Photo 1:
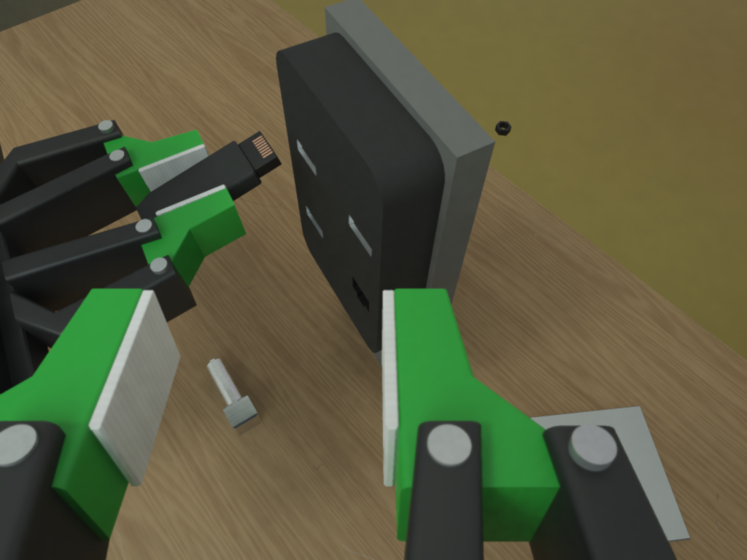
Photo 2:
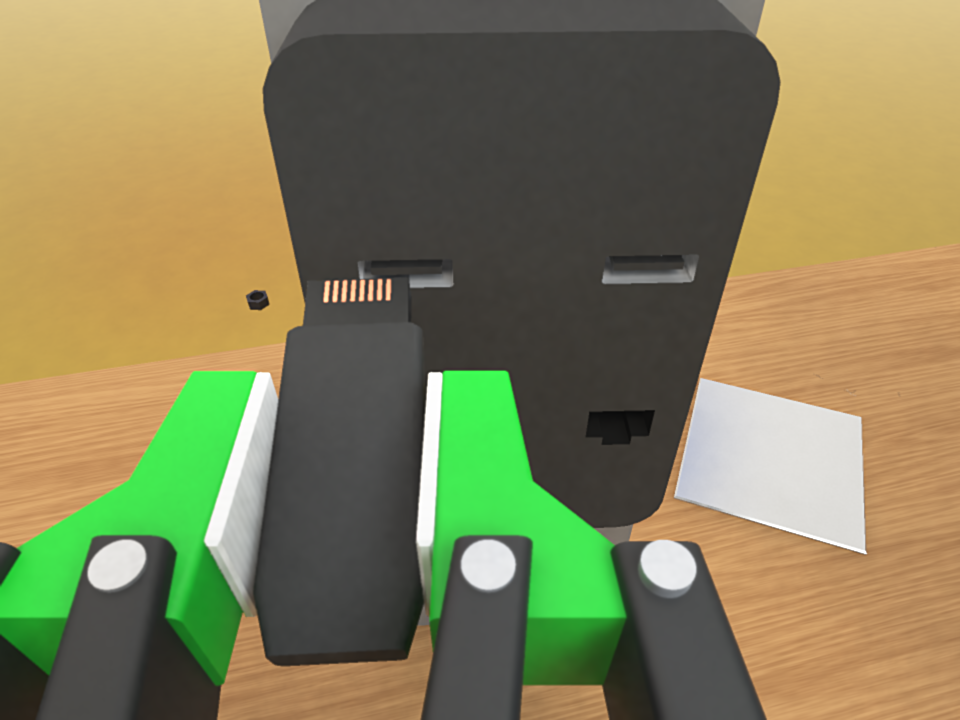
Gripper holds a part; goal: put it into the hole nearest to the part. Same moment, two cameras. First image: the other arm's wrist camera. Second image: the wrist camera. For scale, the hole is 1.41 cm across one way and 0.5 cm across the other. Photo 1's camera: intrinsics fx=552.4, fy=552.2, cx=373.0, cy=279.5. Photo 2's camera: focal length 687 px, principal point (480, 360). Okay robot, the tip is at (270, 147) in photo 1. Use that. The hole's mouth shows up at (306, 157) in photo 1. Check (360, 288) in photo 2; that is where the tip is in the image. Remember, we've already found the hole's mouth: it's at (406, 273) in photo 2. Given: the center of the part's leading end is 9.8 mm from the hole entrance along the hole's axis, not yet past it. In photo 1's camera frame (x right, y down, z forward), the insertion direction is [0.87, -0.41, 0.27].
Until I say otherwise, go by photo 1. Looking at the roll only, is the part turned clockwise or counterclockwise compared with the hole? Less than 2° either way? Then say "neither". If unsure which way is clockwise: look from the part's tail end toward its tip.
neither
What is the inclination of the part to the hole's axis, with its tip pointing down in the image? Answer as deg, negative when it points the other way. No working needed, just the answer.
-11
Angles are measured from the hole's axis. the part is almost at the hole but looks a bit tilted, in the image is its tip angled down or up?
its tip is angled up.
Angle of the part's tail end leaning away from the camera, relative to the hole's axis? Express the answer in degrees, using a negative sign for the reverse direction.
10
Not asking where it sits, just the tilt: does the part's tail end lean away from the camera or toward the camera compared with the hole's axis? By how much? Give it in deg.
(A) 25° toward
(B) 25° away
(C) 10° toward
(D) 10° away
D
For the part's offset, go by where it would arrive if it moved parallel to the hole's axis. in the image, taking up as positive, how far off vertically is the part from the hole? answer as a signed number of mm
+7.0 mm
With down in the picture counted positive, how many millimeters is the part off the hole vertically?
-7.0 mm
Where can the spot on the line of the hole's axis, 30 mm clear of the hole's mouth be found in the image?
(221, 190)
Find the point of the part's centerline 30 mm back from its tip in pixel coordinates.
(192, 196)
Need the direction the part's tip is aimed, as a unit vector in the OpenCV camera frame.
[0.84, -0.54, 0.06]
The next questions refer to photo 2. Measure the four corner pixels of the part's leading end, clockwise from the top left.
(307, 279), (409, 276), (411, 296), (313, 299)
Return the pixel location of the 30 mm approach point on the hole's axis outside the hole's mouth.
(393, 418)
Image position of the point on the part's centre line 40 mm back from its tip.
(342, 585)
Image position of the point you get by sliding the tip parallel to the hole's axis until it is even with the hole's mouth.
(367, 248)
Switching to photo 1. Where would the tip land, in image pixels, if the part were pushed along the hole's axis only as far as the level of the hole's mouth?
(298, 137)
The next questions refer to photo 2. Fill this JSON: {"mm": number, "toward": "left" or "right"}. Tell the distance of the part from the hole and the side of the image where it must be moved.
{"mm": 6.2, "toward": "right"}
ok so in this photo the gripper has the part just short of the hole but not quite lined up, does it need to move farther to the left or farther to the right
farther to the right
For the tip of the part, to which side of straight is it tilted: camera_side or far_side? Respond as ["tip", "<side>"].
["tip", "camera_side"]
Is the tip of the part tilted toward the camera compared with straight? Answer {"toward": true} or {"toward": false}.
{"toward": true}
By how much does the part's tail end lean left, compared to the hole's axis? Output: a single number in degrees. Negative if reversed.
-4
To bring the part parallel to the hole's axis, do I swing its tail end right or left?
Left
